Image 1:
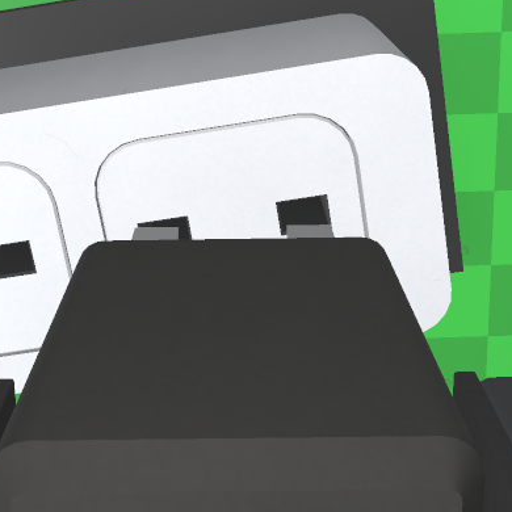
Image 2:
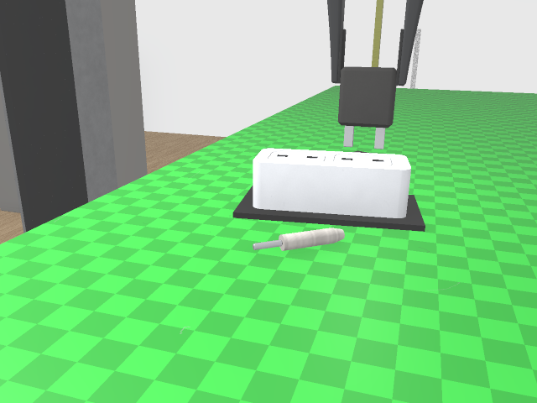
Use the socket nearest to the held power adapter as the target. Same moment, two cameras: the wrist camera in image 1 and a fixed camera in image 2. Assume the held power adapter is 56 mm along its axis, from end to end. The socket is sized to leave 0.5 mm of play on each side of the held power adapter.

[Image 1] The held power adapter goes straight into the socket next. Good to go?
No. Tilt the held power adapter's back end 3° away from the camera, pivoting on its tip. Roll it 8° counterclockwise, as seen from its back end. Move the held power adapter 2 mm away from the camera. Then push it straight in.
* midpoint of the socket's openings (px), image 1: (234, 225)
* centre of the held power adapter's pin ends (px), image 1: (232, 237)
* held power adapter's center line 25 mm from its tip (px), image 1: (233, 330)
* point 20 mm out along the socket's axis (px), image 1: (236, 293)
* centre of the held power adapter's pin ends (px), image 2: (363, 147)
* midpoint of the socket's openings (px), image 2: (362, 159)
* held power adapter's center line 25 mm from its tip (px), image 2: (366, 112)
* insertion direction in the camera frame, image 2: [-0.01, 0.95, 0.33]
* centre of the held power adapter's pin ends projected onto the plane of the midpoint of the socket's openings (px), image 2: (362, 159)
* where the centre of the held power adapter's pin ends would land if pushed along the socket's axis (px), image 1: (232, 212)
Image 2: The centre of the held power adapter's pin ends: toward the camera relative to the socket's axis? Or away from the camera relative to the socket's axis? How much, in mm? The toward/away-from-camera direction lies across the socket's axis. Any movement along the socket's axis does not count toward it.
away, 2 mm
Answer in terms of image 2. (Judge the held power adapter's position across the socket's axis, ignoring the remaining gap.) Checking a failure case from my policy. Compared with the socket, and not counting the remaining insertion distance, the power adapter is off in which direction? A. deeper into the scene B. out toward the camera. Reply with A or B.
A
